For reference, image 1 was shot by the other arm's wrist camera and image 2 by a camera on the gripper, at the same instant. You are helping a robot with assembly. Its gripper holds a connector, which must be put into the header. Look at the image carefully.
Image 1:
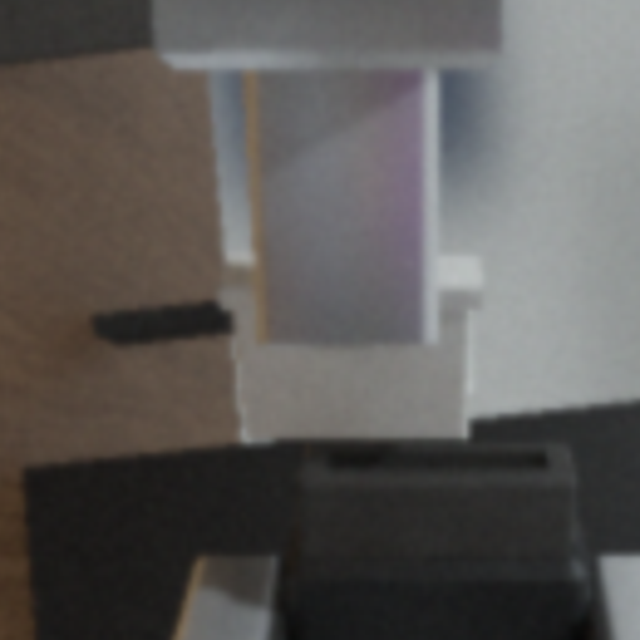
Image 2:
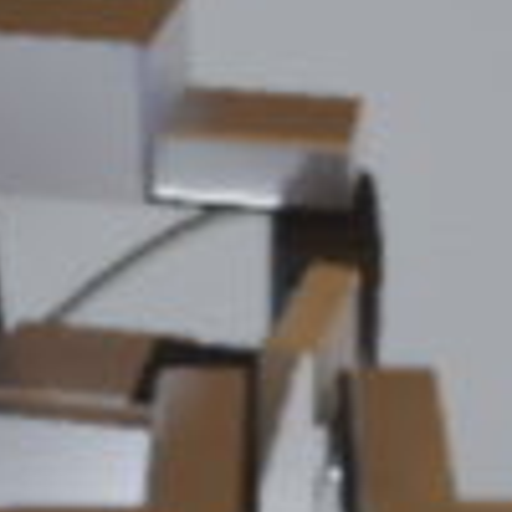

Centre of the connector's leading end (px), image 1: x=357, y=425
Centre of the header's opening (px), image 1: x=437, y=460
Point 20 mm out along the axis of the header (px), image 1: x=437, y=234
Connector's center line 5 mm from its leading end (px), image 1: x=356, y=378
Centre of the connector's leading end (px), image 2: x=334, y=346
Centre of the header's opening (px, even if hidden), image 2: x=326, y=383
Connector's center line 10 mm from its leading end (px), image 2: x=304, y=406
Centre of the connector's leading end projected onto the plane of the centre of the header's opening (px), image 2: x=333, y=328
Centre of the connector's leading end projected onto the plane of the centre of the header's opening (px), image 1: x=358, y=457
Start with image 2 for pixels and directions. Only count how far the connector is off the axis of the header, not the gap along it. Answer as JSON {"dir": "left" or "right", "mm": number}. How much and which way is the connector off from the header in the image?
{"dir": "right", "mm": 1}
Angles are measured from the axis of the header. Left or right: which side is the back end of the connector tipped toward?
Left
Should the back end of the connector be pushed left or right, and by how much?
Right, 18°
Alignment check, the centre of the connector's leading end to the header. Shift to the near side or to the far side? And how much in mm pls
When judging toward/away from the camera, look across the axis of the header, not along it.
7 mm to the far side
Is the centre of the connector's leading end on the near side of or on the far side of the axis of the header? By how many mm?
7 mm to the near side
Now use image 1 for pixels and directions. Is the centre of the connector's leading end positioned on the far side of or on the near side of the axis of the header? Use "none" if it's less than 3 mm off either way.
none
